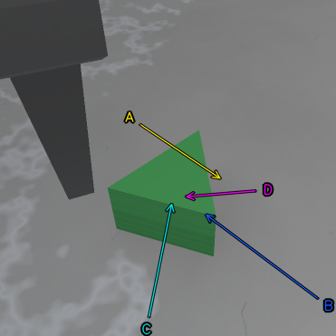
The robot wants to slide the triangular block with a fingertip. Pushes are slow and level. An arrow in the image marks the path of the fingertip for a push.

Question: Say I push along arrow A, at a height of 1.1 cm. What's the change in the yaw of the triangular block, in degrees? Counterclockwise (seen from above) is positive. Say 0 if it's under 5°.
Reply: -53
